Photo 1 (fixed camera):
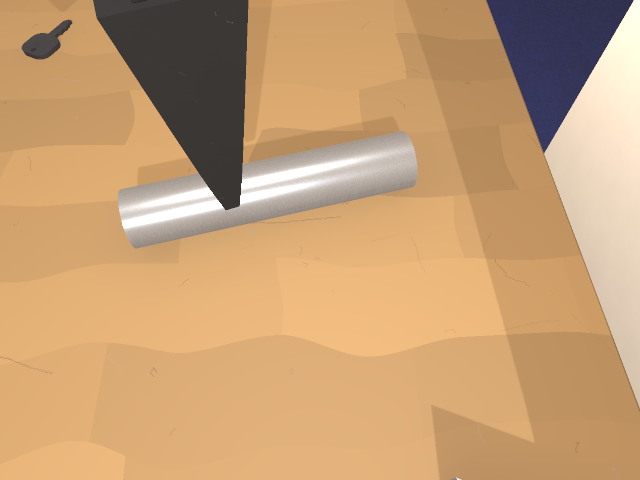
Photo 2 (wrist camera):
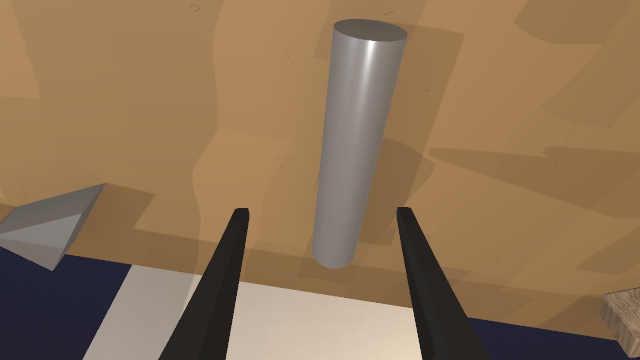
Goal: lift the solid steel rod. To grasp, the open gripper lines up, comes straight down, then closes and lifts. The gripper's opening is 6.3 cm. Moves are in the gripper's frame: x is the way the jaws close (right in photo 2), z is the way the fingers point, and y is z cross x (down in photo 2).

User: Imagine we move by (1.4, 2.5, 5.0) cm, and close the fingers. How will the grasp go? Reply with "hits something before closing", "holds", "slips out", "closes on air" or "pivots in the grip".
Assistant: slips out

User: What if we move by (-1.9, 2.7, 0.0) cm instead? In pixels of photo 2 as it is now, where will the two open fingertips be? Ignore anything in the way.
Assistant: (217, 250) and (348, 249)

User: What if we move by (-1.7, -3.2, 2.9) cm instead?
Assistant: (210, 111) and (356, 110)
